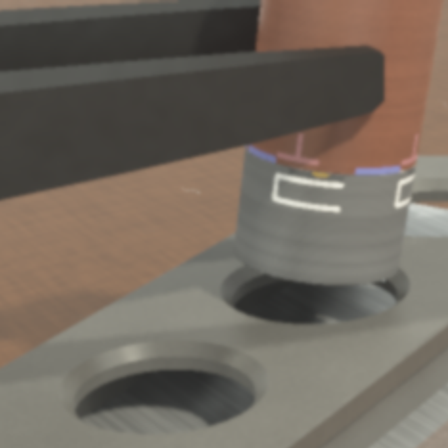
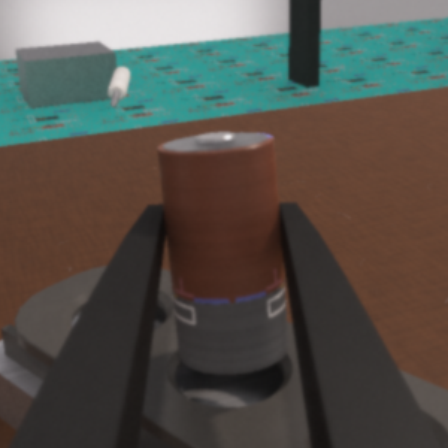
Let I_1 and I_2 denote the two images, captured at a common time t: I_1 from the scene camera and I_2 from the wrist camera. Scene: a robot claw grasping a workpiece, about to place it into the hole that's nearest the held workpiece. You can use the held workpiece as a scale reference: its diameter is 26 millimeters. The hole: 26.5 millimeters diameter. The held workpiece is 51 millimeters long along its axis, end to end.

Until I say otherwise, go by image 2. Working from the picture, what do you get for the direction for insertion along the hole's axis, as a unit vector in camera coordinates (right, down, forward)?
[0.03, 0.93, 0.36]
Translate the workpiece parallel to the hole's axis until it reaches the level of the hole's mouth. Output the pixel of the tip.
(234, 366)
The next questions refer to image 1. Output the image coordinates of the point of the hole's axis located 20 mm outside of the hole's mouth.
(314, 162)
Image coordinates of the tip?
(315, 260)
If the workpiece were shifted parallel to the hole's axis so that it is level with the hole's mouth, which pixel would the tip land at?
(315, 288)
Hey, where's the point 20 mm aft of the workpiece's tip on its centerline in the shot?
(333, 131)
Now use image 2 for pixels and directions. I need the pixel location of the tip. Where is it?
(233, 349)
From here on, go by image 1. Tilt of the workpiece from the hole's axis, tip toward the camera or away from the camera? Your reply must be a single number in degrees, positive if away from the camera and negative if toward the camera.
-4.9
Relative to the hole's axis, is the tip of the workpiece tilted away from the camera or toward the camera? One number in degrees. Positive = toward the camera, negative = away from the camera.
+4.9
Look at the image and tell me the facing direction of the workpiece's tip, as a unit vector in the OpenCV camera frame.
[-0.06, 0.87, 0.49]
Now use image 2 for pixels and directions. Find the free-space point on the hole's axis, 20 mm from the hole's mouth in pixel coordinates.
(227, 292)
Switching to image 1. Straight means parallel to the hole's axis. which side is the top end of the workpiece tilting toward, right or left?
right
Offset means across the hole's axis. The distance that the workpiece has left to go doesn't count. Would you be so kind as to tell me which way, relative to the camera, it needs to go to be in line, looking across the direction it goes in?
Away from the camera
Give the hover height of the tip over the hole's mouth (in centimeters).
0.47 cm
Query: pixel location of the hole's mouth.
(314, 285)
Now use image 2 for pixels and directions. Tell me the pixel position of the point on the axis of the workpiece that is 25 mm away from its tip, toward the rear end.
(224, 248)
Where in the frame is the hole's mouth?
(229, 366)
